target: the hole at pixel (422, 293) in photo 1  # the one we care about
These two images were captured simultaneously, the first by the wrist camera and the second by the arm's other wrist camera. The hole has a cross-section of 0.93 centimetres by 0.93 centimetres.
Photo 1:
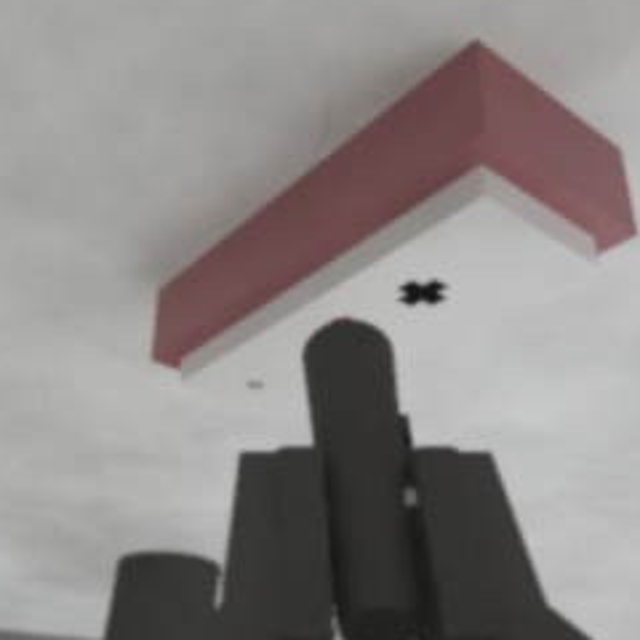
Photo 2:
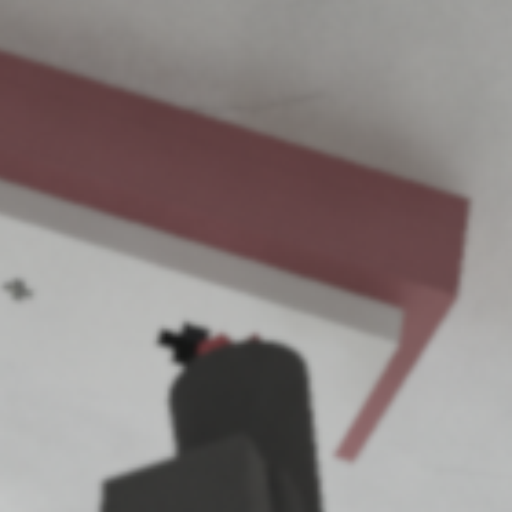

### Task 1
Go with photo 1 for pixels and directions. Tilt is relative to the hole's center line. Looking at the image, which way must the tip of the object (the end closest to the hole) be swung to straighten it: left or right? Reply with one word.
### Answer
right
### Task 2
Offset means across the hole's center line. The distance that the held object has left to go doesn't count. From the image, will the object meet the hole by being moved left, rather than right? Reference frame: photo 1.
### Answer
No
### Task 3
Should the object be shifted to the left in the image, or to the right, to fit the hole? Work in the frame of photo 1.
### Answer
It should be shifted to the right.
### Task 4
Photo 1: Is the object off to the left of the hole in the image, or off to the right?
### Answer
It's off to the left.
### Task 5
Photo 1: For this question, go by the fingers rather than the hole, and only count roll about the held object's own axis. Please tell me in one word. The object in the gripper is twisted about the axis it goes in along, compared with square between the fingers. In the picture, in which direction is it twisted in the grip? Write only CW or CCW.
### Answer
CCW
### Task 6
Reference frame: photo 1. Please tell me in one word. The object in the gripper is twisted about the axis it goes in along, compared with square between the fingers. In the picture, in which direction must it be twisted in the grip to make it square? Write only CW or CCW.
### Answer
CW
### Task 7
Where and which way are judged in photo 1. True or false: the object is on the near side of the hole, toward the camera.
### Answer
True
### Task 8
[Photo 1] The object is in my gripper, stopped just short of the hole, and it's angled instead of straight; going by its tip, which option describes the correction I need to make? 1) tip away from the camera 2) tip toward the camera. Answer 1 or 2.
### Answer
2
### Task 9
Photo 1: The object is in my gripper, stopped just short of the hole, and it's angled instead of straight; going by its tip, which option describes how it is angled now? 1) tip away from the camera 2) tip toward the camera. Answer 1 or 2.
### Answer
1
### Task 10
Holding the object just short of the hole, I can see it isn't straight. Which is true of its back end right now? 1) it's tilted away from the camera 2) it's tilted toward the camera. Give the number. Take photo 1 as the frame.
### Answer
2
